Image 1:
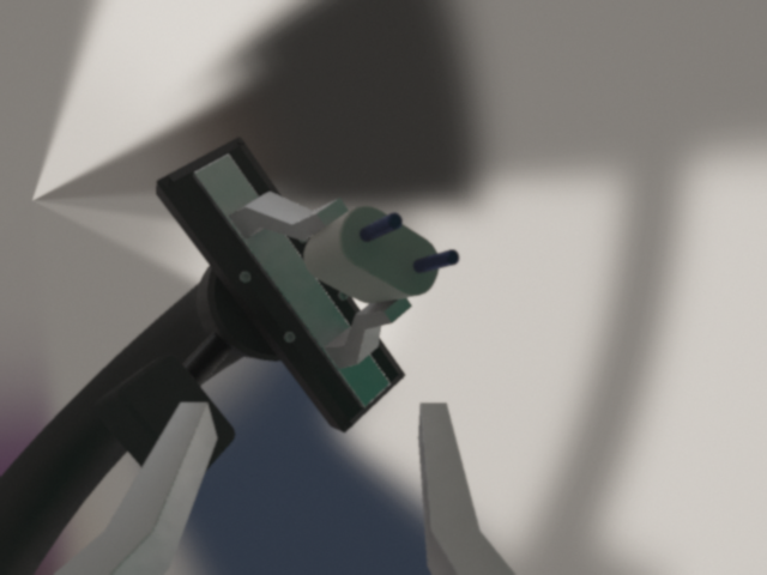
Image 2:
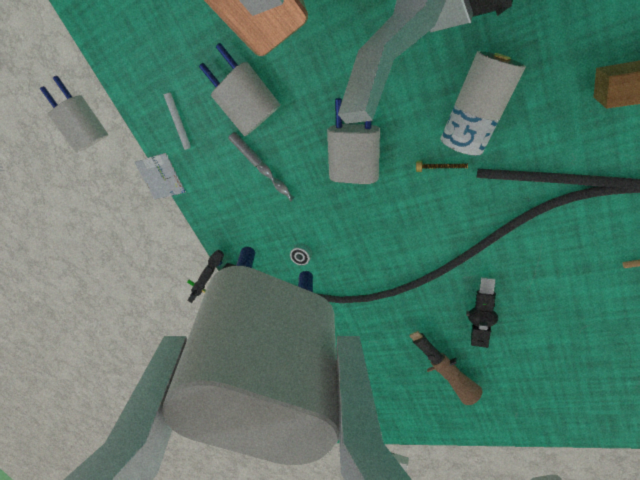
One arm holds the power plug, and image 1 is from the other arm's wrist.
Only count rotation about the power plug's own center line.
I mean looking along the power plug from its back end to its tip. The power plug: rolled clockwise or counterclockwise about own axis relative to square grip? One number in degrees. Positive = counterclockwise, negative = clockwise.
-28

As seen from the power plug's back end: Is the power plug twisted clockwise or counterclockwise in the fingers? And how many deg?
Clockwise, 28°

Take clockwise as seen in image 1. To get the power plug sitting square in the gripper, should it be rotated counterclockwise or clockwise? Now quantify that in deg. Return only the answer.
Clockwise, 28°

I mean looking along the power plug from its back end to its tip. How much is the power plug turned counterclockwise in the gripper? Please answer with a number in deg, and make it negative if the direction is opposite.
-28

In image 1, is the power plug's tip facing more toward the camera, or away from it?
Toward
